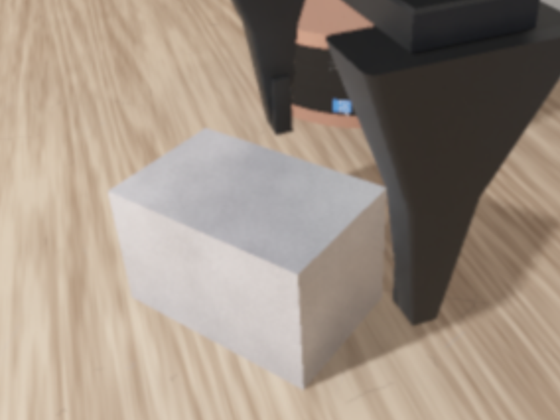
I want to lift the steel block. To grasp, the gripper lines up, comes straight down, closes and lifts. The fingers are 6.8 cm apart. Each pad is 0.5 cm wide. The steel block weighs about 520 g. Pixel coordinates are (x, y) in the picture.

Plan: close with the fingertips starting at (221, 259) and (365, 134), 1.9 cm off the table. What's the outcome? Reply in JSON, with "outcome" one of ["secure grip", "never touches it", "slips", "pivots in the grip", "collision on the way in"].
{"outcome": "collision on the way in"}
